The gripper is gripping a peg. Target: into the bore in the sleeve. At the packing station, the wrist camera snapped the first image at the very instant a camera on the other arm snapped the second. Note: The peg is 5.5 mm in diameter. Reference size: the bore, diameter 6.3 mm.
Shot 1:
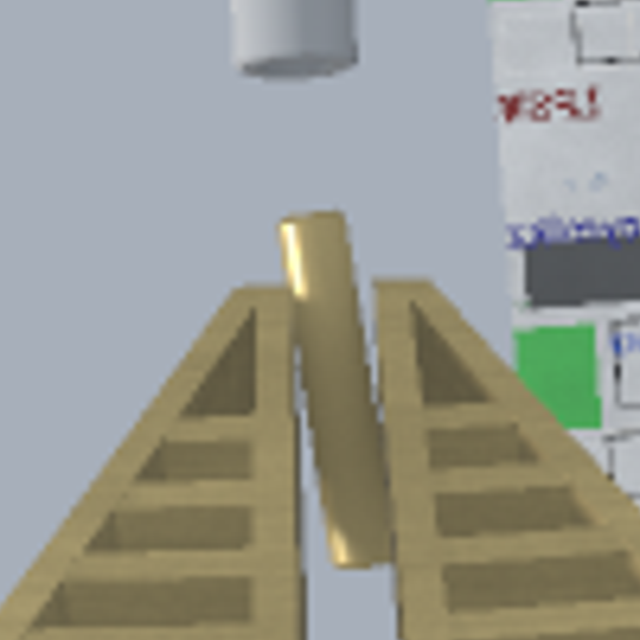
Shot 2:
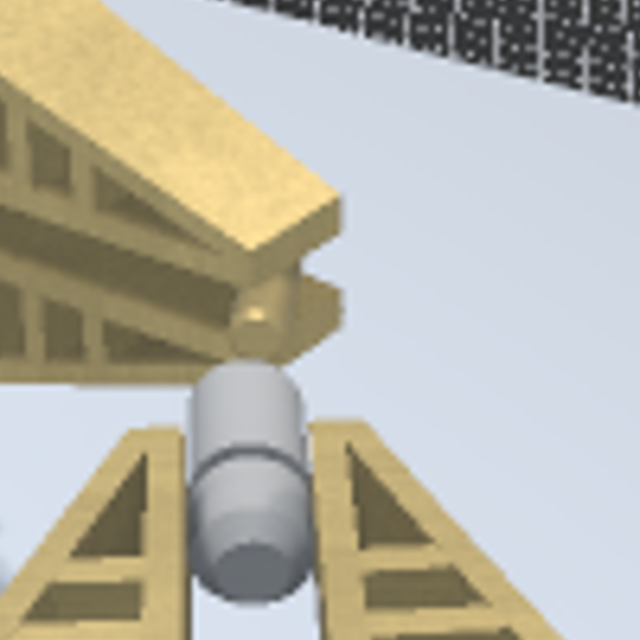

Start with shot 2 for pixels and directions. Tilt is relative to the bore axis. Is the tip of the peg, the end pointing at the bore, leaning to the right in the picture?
No
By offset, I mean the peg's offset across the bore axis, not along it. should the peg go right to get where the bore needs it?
no
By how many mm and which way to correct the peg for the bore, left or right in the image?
1 mm left
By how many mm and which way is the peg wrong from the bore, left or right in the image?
1 mm right
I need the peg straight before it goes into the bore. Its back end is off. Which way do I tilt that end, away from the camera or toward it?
Toward the camera.
